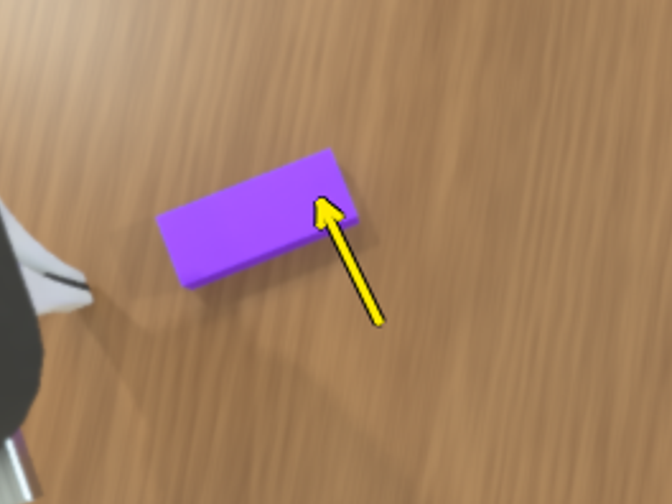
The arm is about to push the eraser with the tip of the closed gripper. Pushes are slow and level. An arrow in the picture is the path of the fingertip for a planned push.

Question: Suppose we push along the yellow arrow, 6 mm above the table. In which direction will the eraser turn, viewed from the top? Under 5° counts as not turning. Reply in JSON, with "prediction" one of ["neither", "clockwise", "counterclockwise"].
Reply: {"prediction": "counterclockwise"}
